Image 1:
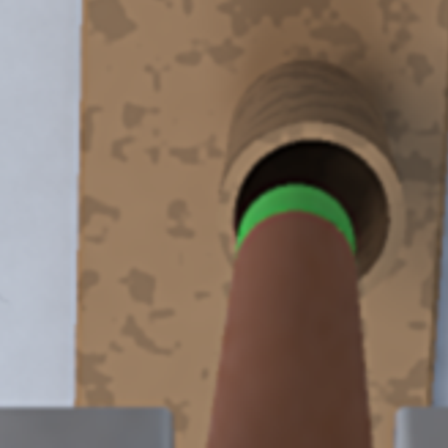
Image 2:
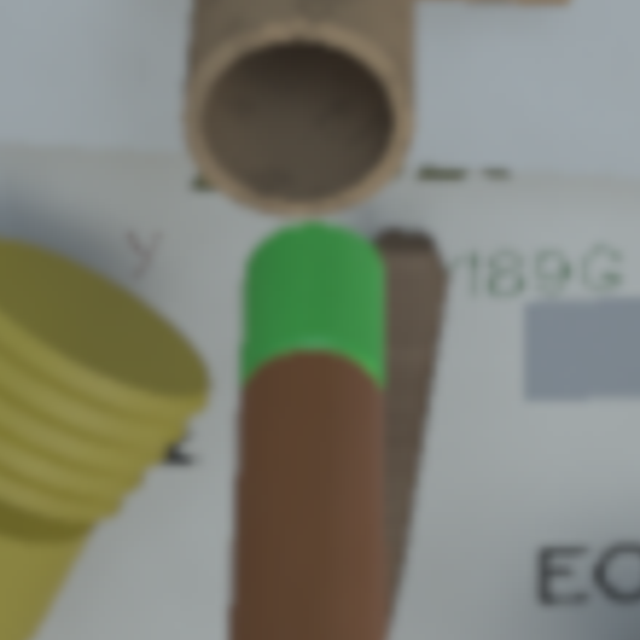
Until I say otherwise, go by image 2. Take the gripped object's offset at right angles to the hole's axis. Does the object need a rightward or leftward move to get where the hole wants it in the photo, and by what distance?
Leftward, 1.4 mm
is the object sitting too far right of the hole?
yes
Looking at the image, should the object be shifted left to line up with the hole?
Yes
